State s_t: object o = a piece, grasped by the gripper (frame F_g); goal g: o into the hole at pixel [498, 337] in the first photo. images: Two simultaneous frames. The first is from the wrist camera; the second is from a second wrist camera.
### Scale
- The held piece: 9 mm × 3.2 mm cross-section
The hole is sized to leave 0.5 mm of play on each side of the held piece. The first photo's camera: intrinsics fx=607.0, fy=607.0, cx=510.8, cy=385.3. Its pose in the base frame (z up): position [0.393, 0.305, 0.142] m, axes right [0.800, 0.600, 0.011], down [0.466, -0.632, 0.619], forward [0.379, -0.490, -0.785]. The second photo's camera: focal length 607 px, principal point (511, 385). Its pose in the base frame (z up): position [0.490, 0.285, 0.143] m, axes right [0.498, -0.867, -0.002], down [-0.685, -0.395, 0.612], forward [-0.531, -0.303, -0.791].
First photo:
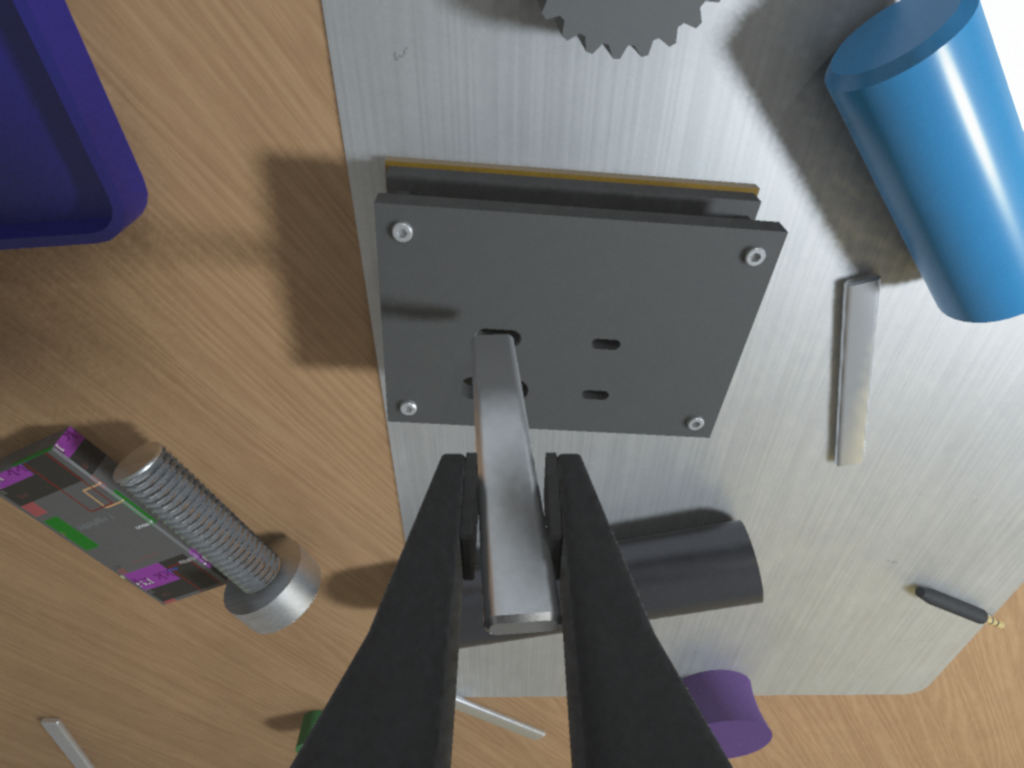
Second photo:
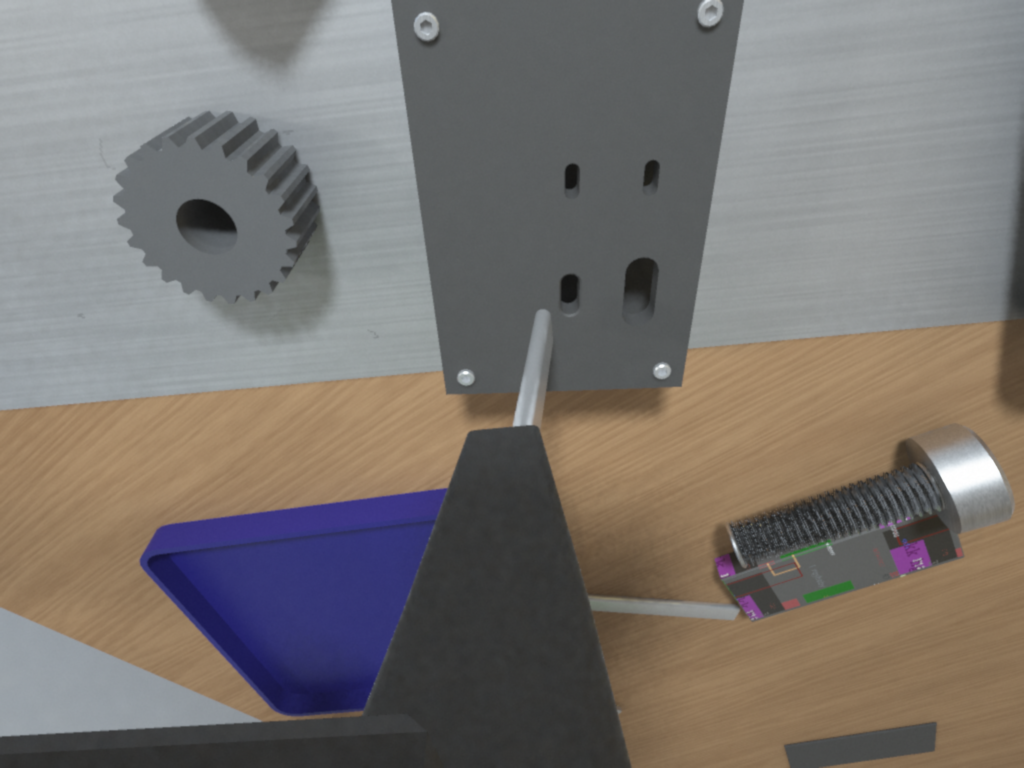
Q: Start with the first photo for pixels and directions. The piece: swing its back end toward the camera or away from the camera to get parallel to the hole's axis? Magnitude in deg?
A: away, 7°

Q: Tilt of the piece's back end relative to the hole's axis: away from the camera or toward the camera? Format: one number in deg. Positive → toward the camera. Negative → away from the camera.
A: +7

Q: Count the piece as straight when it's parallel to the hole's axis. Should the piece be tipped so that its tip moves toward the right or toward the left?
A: Its tip should move toward the right.

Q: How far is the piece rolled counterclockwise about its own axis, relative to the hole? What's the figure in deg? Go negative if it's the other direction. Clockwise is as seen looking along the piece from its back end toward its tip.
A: +4

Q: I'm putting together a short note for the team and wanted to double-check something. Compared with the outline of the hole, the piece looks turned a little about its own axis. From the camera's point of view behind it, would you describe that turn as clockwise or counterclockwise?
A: Counterclockwise

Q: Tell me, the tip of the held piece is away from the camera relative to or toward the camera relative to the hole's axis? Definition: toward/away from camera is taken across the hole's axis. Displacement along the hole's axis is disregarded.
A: toward

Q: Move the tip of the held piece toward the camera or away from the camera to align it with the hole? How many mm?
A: away, 6.1 mm
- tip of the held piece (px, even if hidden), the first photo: (492, 340)
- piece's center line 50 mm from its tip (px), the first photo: (509, 500)
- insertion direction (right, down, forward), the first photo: [-0.01, -0.62, 0.78]
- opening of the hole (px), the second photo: (570, 295)
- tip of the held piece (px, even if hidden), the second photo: (544, 327)
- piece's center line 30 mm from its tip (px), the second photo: (529, 413)
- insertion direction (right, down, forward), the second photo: [0.00, -0.61, 0.79]
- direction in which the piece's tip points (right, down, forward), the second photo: [0.13, -0.57, 0.81]
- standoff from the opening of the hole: 10.1 mm
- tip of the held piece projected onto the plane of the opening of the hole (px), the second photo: (542, 303)
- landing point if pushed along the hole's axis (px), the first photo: (492, 315)
